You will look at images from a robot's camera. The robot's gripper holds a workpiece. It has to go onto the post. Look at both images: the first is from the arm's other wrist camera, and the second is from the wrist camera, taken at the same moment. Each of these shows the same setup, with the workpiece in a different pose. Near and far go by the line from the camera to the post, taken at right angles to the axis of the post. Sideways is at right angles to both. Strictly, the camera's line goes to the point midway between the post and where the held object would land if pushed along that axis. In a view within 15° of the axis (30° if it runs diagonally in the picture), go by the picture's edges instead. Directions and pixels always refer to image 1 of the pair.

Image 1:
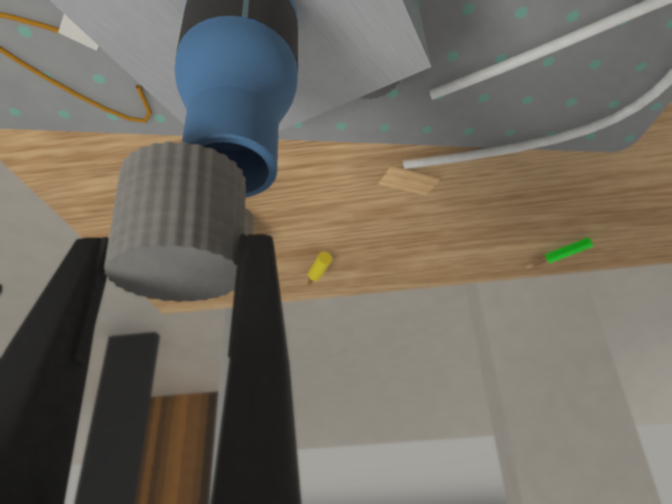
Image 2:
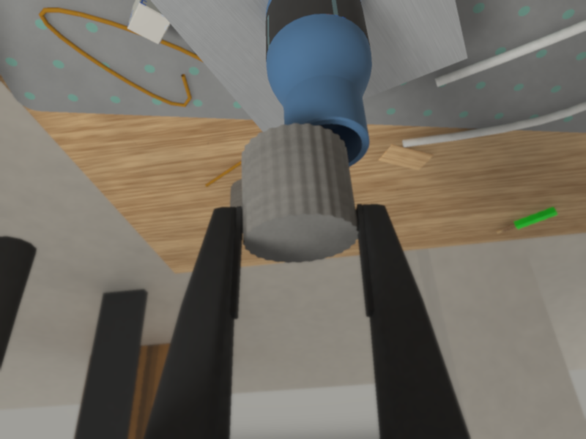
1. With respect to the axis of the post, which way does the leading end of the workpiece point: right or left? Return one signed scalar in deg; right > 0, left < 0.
-3
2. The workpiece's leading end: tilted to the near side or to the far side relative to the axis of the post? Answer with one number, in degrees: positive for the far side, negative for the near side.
-3
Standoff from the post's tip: 6 mm

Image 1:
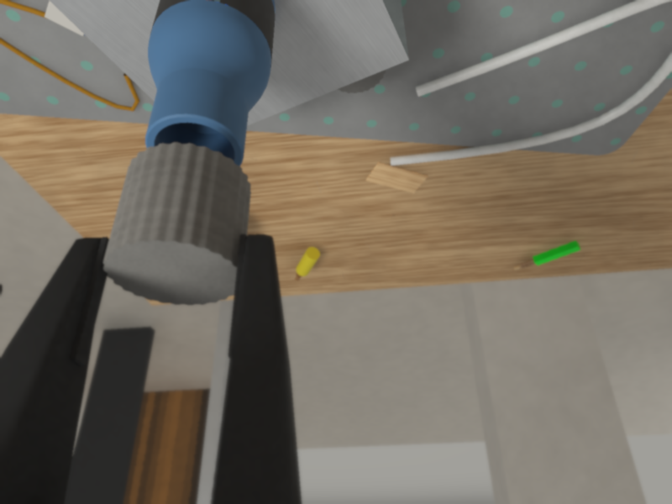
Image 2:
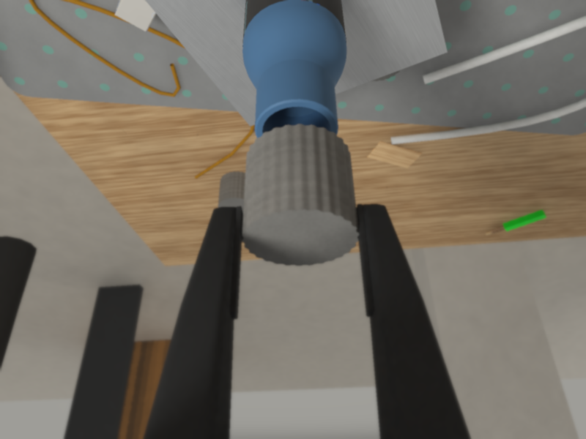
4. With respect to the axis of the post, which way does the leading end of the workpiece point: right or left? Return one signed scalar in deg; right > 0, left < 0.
0
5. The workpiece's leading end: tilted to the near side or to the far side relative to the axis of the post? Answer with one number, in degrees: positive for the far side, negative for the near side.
0
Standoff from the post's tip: 12 mm

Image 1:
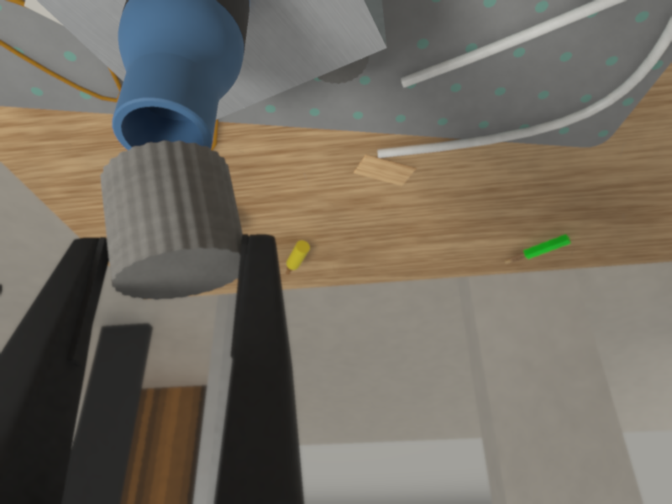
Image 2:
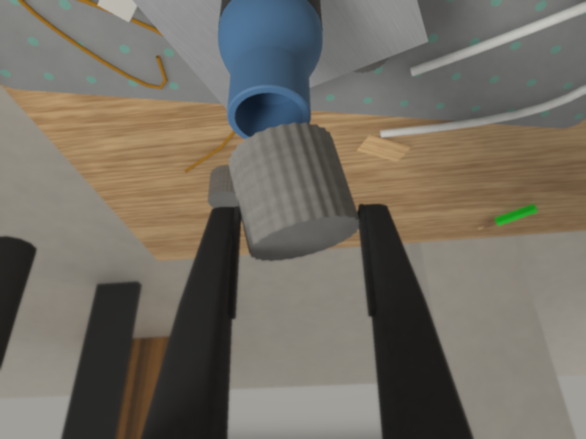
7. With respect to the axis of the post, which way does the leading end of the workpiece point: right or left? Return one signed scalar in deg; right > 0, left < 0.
-17
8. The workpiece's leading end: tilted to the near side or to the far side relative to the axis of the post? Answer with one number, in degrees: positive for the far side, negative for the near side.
-4
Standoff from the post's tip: 15 mm

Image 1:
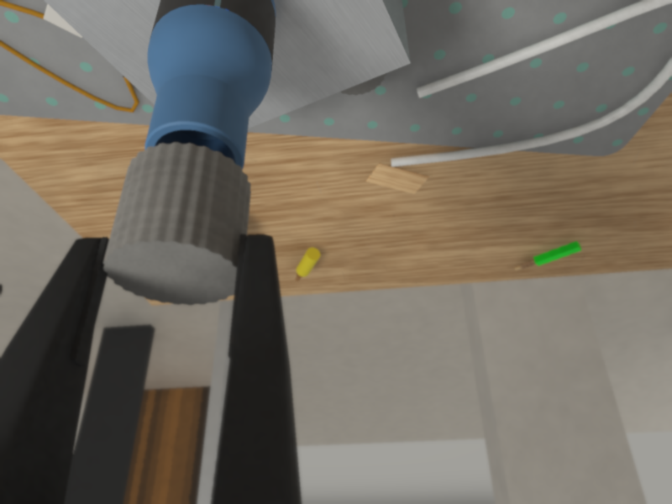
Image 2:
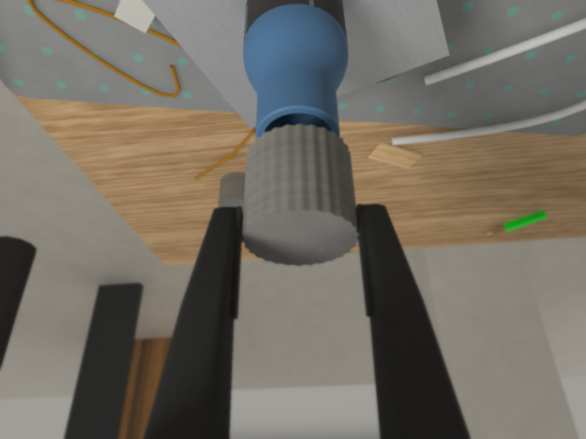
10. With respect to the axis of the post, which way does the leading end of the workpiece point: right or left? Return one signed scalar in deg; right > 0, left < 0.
0
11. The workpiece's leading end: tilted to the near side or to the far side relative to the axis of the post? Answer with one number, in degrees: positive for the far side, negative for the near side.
0
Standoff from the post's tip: 9 mm

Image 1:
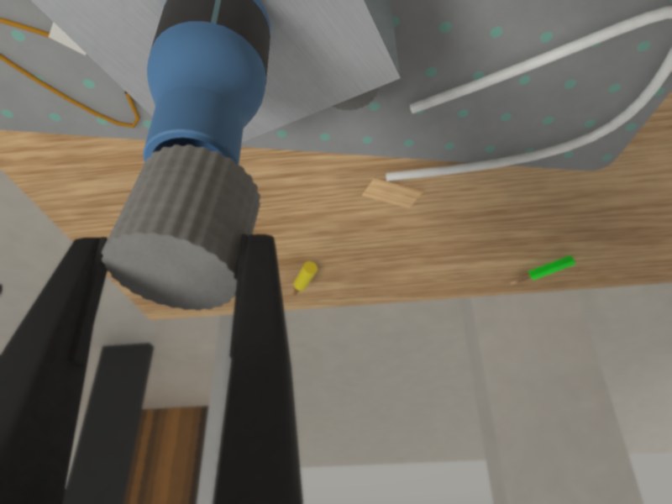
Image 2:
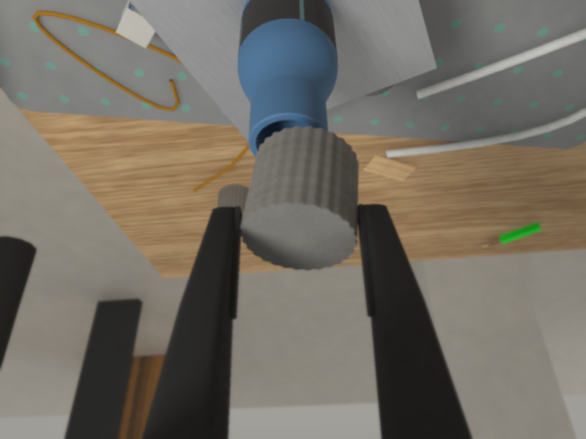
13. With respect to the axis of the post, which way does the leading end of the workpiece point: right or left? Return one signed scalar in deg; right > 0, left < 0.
8
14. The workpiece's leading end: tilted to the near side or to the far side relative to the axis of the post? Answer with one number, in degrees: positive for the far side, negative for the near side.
1
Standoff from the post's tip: 13 mm
